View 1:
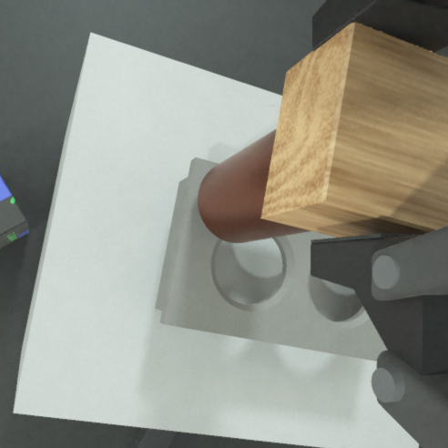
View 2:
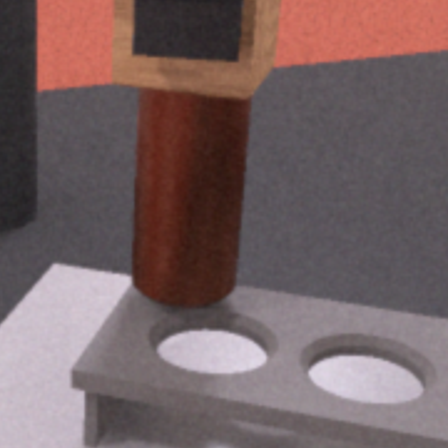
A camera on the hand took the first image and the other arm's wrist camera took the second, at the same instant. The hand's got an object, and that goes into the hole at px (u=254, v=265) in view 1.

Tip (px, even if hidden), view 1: (234, 202)
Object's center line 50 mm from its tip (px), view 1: (329, 166)
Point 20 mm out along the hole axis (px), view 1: (285, 265)
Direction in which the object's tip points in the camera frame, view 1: [-0.27, 0.01, 0.96]
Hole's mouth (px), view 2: (213, 339)
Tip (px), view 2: (183, 288)
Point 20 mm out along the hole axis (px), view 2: (218, 260)
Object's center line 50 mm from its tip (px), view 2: (195, 86)
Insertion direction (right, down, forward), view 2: [-0.03, 0.89, 0.46]
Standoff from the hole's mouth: 2.7 mm
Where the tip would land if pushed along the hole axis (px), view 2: (182, 298)
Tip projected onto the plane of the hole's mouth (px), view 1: (230, 204)
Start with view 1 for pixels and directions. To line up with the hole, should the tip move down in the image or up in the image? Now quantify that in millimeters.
Down, 20.5 mm
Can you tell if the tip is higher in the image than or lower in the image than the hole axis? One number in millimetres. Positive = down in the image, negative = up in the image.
-20.5
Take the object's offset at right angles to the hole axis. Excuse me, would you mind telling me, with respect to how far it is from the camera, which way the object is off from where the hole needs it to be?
Too near the camera
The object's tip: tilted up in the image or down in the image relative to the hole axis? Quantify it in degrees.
Down, 1 deg
